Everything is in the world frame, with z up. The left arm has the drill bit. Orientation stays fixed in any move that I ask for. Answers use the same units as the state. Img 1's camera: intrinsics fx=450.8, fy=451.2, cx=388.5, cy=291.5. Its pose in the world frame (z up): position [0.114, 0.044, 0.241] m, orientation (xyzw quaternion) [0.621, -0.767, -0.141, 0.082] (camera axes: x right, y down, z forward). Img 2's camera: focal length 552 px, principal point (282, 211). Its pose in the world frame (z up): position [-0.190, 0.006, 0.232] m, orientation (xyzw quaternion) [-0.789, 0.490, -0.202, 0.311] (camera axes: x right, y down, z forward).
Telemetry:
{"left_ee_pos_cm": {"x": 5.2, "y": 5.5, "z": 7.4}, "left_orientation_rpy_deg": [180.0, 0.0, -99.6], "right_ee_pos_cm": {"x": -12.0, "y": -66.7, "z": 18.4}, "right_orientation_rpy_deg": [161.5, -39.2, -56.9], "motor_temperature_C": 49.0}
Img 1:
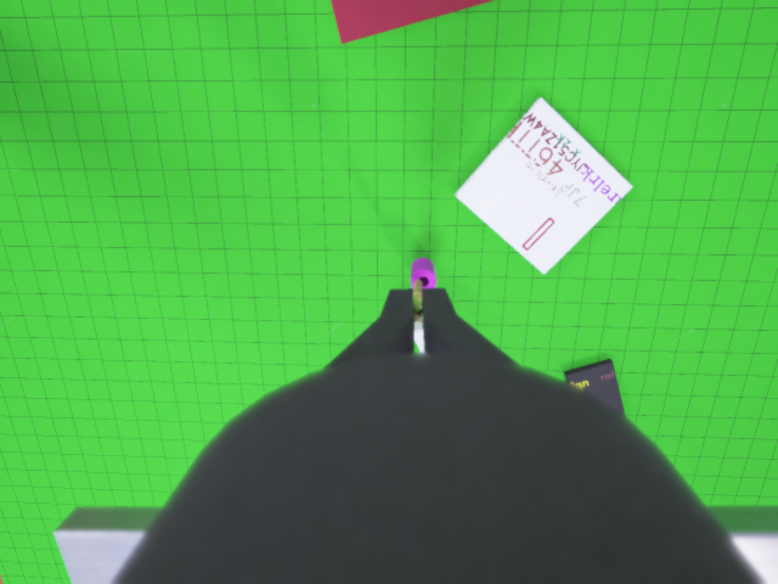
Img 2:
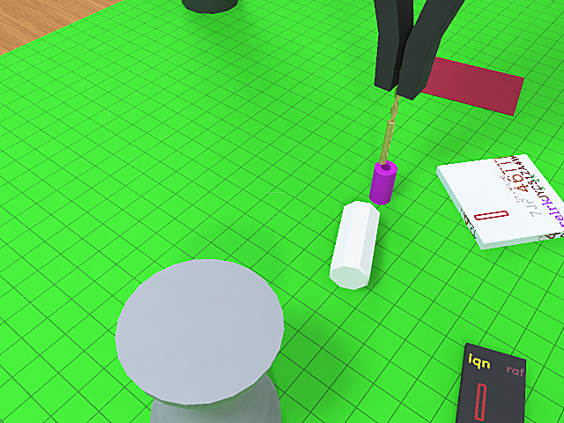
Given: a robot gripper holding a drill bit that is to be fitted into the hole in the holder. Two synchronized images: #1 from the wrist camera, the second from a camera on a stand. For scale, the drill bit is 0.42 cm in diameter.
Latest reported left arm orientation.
[180.0, 0.0, -99.6]
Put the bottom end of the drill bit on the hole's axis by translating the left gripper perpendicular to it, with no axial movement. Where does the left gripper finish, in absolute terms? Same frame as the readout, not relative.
{"x": 5.2, "y": 5.2, "z": 7.4}
